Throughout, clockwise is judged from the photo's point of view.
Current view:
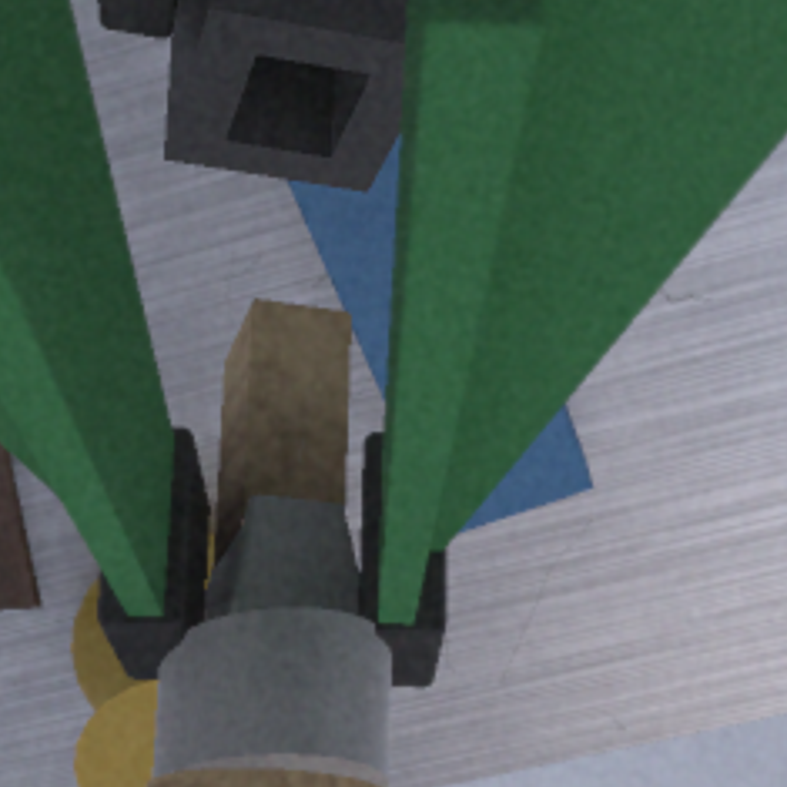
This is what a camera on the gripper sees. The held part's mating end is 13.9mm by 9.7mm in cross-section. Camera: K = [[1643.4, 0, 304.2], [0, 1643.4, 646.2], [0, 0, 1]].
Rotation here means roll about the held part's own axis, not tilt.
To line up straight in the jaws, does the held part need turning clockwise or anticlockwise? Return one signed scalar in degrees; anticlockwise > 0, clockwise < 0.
15
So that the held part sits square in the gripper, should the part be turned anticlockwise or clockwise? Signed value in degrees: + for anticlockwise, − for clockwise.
15
